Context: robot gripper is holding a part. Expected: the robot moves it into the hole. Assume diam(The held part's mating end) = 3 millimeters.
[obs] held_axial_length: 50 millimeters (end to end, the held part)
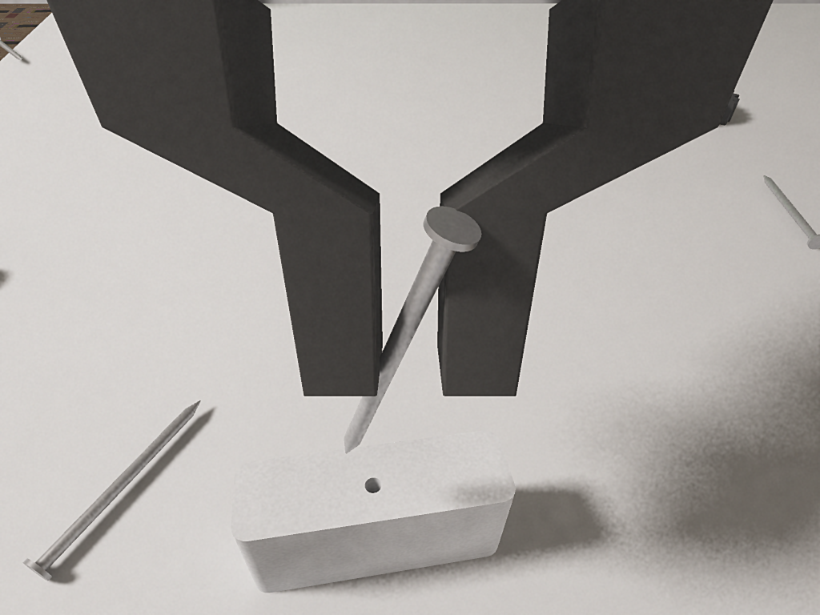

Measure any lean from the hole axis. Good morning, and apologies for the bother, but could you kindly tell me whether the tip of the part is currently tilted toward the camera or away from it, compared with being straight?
Away
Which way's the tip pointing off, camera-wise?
Away from the camera.
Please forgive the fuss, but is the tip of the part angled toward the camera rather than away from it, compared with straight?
No
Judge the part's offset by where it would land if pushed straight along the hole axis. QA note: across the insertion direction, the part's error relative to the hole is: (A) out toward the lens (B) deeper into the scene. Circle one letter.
A
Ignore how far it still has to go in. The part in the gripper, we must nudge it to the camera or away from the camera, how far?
Away from the camera, 2.7 mm.
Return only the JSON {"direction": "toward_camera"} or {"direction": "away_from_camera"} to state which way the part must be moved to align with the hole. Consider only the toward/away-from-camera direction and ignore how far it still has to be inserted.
{"direction": "away_from_camera"}
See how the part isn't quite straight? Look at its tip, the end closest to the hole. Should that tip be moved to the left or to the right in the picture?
Right
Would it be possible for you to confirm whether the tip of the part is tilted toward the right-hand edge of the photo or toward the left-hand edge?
It is tilted toward the left-hand edge.
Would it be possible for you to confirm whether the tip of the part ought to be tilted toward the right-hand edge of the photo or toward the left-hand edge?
It ought to be tilted toward the right-hand edge.
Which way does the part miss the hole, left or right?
left
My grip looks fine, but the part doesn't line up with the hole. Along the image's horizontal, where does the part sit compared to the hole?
To the left of it.
